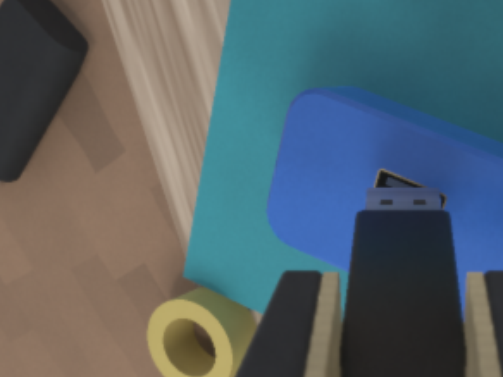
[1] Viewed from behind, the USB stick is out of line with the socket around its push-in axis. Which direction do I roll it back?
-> Clockwise
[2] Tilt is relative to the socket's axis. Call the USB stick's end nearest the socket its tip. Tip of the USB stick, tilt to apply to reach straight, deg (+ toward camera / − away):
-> 12.7°
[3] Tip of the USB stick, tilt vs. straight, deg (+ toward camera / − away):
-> -12.7°
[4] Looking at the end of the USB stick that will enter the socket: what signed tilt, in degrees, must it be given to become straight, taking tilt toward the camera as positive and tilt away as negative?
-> 12.7°
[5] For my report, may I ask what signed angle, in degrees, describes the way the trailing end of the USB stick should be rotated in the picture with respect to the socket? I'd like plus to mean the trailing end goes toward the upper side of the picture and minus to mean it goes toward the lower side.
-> +22.2°
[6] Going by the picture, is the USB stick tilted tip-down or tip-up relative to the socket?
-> tip-up
